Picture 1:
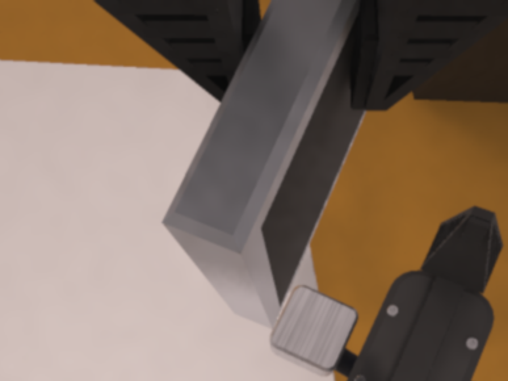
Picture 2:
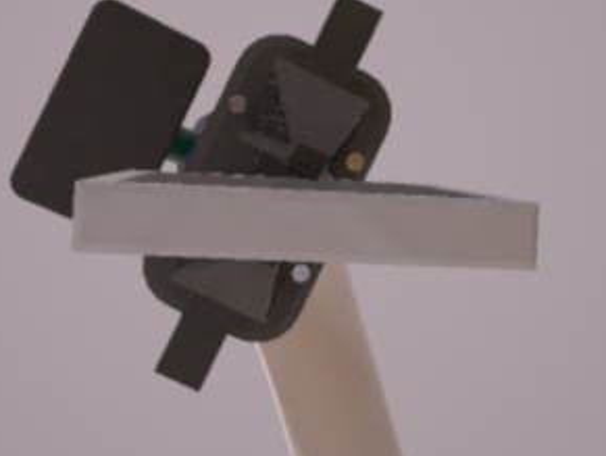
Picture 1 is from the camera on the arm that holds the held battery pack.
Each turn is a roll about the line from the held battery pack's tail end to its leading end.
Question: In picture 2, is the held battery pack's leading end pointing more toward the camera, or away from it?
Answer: Toward
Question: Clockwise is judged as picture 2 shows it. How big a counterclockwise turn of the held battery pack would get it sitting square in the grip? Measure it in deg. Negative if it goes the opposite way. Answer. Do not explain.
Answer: -23
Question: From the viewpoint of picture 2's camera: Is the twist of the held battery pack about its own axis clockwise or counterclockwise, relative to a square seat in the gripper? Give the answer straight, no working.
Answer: Counterclockwise
